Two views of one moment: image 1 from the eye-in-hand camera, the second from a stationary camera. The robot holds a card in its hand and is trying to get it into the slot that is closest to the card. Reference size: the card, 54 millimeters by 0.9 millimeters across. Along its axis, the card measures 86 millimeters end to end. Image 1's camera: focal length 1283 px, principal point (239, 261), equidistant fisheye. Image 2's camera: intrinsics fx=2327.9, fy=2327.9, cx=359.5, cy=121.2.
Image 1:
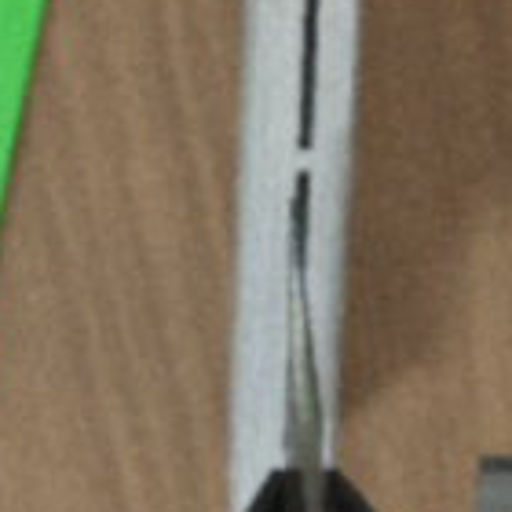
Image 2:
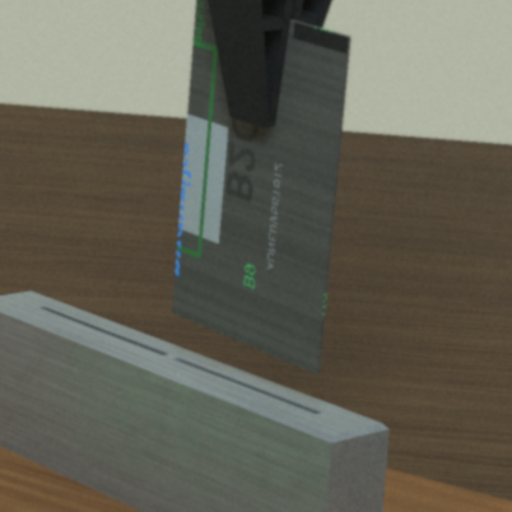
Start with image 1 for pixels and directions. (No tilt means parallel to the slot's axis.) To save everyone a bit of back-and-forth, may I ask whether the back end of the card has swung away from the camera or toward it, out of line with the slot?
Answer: Away
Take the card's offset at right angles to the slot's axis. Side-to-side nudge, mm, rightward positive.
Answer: 2 mm
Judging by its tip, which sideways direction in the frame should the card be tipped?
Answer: Left
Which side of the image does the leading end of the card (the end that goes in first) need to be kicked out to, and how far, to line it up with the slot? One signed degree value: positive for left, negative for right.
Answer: 2°
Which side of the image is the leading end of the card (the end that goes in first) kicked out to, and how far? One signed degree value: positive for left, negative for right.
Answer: -2°
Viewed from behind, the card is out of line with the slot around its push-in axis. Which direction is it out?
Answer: Counterclockwise
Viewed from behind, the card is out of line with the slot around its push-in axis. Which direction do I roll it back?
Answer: Clockwise
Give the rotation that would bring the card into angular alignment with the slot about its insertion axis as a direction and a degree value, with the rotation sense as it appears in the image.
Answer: clockwise 2 deg
